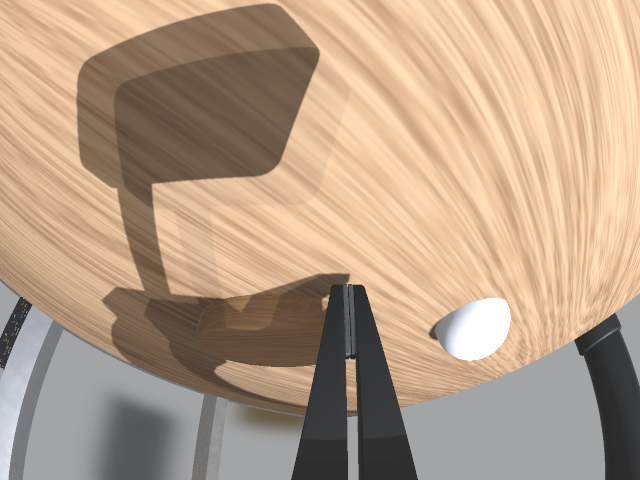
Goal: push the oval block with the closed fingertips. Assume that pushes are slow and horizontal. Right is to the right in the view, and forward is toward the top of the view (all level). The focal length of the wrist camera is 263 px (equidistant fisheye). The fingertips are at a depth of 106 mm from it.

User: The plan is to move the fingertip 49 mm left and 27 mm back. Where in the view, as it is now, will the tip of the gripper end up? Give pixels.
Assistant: [245, 315]

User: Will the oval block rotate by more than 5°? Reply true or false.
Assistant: true
